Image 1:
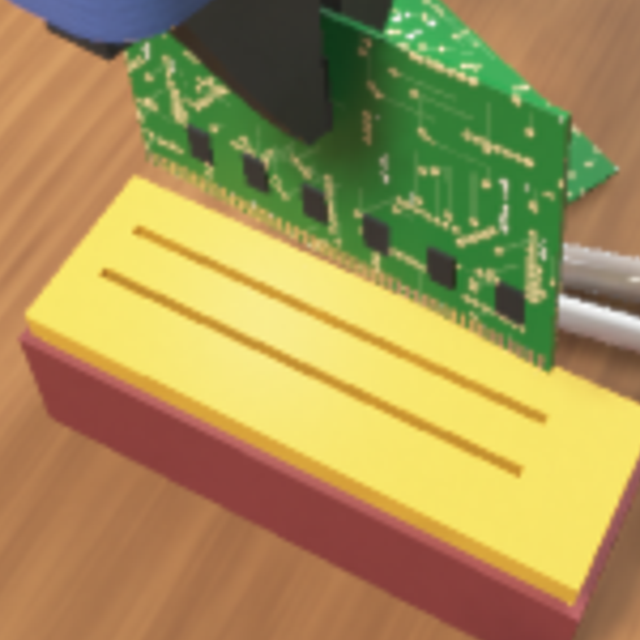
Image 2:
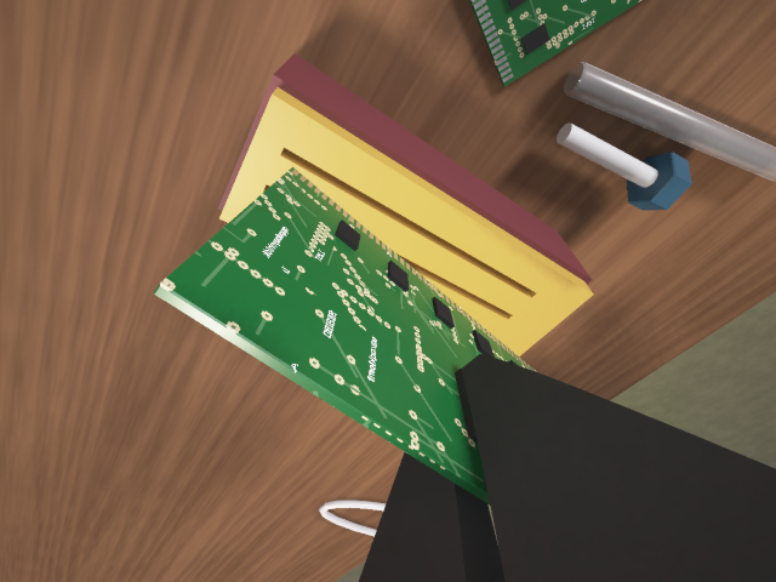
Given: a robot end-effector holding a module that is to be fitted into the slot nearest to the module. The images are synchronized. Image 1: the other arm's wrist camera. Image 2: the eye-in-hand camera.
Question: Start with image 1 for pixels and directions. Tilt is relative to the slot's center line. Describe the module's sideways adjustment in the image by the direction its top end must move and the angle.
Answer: Right, 3.0°
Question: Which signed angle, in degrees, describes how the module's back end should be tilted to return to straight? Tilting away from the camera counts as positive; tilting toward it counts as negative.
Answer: -10.1°
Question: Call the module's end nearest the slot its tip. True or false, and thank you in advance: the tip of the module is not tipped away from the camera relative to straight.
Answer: True
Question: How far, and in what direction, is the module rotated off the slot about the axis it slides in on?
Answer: 9.1 degrees clockwise
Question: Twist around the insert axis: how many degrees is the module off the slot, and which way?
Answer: 9.1°, clockwise
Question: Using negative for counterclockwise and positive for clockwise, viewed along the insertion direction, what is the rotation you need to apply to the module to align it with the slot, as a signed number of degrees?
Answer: -9.1°
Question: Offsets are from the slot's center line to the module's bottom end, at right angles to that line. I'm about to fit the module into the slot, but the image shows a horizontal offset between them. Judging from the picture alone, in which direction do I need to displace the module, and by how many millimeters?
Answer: Left, 1 mm.
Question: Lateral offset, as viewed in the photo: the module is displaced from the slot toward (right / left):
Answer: Right
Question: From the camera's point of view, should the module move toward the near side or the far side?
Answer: Toward the far side.
